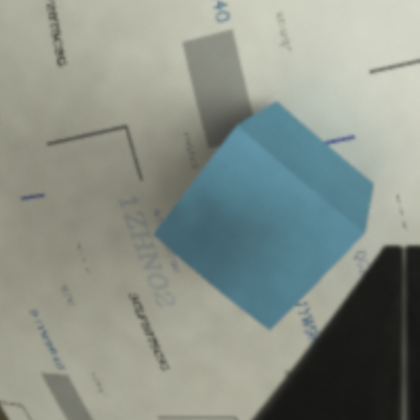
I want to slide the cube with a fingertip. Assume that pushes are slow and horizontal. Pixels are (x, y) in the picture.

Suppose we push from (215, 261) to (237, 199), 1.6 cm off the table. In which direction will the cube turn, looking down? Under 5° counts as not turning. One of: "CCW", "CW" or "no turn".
CW
